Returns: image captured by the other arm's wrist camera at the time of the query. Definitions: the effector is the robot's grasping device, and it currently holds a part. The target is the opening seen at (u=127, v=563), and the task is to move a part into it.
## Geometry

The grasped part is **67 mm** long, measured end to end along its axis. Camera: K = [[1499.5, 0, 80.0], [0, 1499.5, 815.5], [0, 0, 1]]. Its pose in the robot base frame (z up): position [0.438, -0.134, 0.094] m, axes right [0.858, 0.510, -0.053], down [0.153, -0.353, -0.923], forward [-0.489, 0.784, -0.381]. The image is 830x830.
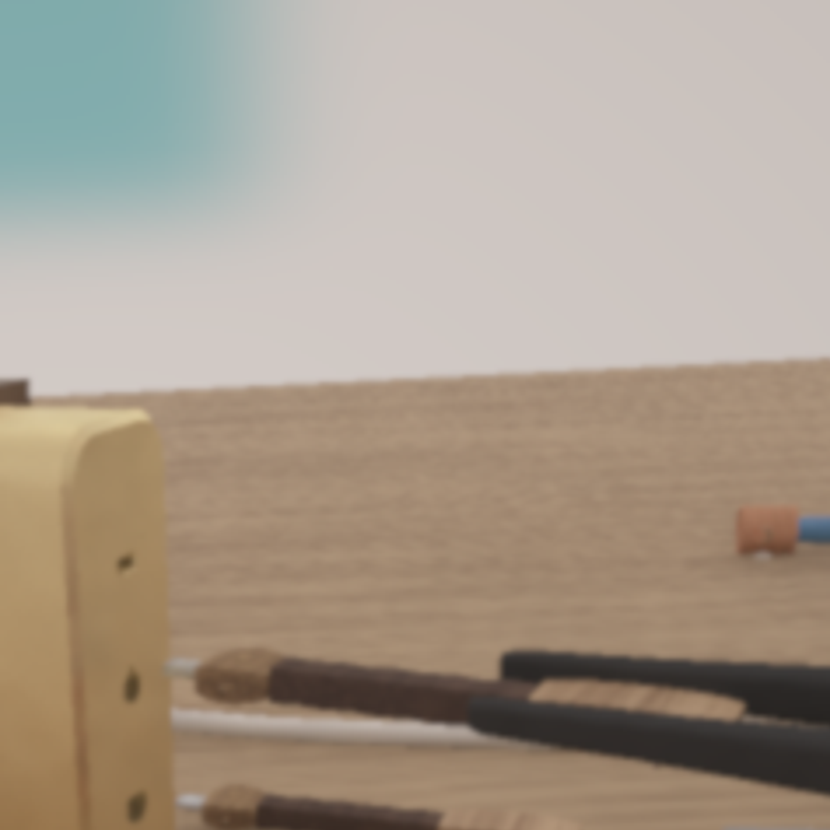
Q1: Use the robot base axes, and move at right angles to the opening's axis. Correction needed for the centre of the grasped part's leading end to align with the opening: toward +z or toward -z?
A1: +z

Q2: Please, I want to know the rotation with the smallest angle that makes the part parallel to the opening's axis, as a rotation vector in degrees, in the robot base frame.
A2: [0, 0, 0]

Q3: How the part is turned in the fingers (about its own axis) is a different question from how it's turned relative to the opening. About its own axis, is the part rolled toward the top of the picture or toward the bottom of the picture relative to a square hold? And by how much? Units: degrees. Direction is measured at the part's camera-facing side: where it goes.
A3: Can't tell exactly from this view: somewhere between 29° up and 21° down. A closer look or another angle would help.

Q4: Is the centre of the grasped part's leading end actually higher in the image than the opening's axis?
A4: No

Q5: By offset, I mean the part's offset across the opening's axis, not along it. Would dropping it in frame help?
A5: No

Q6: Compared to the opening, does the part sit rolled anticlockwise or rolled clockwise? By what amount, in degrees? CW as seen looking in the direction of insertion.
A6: Hard to tell from this view: somewhere between 30° clockwise and 20° anticlockwise. I'd look again from closer, or from another side.

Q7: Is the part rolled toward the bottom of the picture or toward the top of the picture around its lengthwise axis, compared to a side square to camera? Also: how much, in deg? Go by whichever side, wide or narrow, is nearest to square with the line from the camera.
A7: Can't tell exactly from this view: somewhere between 12° down and 62° down. A closer look or another angle would help.

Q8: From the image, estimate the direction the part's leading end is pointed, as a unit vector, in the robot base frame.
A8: [-1.00, 0.00, 0.00]

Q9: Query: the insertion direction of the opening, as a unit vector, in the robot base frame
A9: [-1.00, 0.00, 0.00]

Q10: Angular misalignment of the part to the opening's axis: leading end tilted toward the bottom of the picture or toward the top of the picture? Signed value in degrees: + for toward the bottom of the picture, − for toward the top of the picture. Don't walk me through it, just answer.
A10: 0

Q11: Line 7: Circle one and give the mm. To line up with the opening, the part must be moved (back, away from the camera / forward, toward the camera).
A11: Forward, toward the camera, 3 mm

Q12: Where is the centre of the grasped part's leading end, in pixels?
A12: [169, 667]

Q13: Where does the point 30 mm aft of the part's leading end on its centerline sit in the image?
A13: [396, 693]

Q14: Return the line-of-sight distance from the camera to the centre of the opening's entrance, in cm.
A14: 19.2 cm

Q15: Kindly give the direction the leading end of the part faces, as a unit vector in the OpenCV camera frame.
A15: [-0.86, -0.15, 0.49]

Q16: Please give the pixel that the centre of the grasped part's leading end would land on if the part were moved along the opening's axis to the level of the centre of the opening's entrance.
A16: [128, 662]

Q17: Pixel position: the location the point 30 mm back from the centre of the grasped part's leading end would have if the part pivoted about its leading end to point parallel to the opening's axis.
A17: [396, 693]
